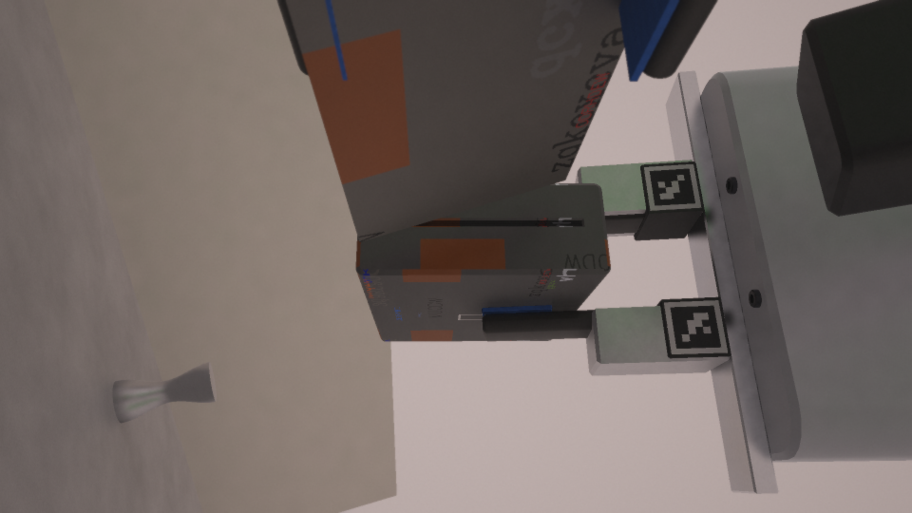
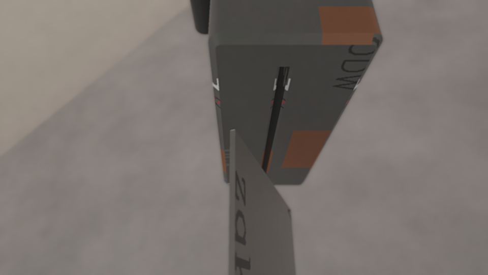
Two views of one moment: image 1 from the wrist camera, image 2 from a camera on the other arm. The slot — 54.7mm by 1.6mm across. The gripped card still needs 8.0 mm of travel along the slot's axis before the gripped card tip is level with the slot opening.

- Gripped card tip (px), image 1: (464, 209)
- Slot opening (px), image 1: (477, 222)
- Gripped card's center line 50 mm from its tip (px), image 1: (479, 81)
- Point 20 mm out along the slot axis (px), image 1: (484, 186)
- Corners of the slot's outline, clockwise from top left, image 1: (375, 219), (579, 219), (580, 225), (375, 225)
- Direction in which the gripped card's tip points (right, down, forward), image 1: [-0.02, 0.36, 0.93]
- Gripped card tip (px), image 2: (269, 181)
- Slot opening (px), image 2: (269, 143)
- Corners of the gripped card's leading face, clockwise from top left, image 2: (232, 133), (237, 132), (290, 208), (287, 208)
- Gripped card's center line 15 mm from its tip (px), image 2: (272, 247)
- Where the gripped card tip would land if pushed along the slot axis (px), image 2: (268, 150)
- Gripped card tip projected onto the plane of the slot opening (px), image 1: (462, 222)

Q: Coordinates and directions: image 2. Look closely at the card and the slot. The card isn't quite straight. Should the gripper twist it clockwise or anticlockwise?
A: clockwise

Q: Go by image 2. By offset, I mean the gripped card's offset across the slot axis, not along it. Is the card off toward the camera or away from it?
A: away

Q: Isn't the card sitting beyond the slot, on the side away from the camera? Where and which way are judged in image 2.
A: Yes
